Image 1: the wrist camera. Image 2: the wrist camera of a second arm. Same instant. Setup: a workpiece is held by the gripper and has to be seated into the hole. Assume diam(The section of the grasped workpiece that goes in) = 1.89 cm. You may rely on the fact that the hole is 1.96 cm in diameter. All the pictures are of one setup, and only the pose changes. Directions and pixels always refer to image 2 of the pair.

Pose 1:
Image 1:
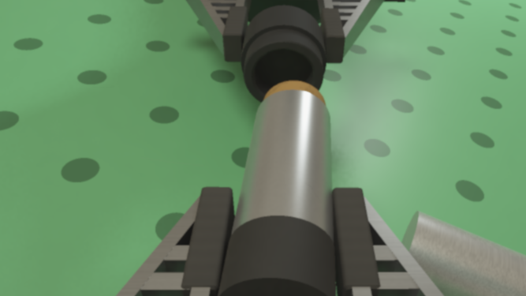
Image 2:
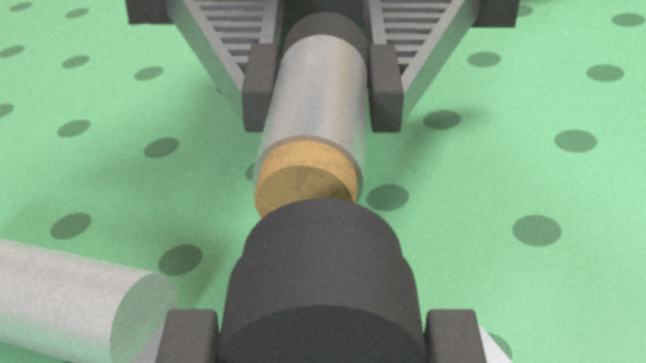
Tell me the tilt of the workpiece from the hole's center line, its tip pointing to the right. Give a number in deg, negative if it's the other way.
-4
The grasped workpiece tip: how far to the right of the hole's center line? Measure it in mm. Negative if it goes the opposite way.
-3
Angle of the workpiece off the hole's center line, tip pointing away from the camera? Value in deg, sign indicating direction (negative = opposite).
0
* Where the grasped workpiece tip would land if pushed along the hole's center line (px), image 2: [302, 262]
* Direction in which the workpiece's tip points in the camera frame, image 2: [-0.05, 0.60, -0.80]

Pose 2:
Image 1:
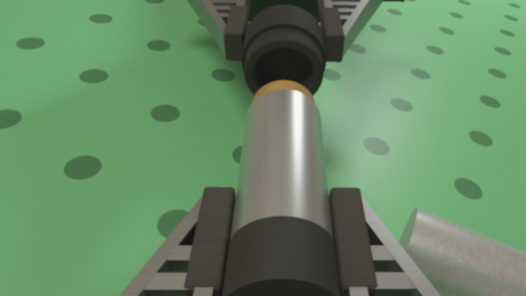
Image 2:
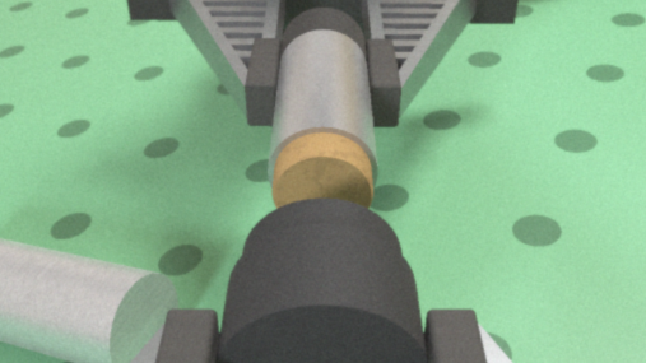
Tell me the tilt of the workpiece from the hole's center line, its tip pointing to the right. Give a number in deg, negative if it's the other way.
0
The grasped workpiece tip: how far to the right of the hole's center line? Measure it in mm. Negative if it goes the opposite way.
0
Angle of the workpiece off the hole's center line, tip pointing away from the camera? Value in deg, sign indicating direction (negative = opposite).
0
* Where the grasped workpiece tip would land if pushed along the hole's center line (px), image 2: [322, 259]
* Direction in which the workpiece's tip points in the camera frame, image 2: [0.02, 0.60, -0.80]
